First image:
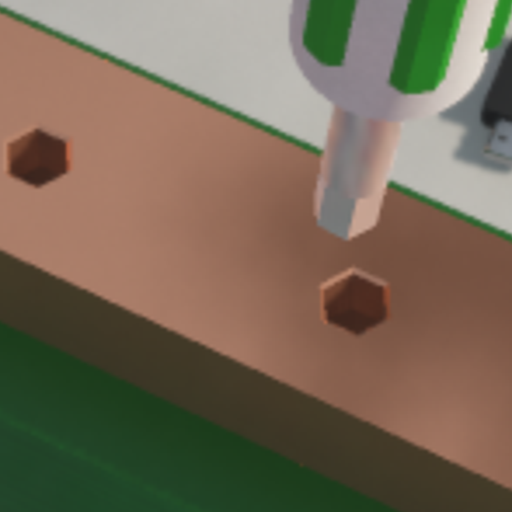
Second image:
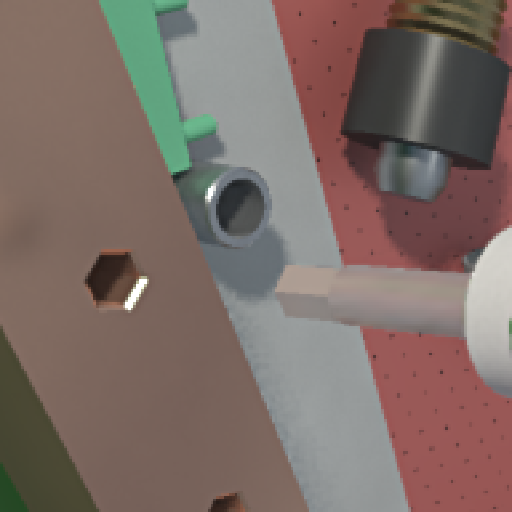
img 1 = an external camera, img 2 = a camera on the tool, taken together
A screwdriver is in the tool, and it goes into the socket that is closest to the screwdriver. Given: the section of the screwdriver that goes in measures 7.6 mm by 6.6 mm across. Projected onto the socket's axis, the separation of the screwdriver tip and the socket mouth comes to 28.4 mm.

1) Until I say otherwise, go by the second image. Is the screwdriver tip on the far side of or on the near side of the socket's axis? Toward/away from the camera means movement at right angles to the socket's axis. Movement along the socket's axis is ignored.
Far side

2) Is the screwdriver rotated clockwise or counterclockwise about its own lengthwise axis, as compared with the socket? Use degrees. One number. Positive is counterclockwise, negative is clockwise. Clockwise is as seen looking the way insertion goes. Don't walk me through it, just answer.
+0.4

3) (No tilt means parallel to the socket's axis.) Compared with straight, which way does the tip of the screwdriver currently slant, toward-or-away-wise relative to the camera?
Away from the camera

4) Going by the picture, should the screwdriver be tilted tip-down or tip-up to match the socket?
tip-up

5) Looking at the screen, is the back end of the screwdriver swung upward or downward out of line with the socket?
upward

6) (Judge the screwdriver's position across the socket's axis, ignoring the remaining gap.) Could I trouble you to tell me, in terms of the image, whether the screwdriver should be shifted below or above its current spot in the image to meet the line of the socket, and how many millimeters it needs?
Below, 4 mm

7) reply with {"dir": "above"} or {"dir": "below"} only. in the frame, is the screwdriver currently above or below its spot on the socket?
{"dir": "above"}
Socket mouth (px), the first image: [355, 301]
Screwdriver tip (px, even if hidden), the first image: [344, 211]
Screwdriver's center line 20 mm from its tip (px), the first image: [367, 121]
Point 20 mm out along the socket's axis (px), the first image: [360, 214]
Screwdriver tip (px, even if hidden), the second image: [295, 289]
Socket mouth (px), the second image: [116, 280]
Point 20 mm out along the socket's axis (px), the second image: [220, 303]
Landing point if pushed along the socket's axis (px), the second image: [145, 258]
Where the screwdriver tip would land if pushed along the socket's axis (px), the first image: [337, 336]
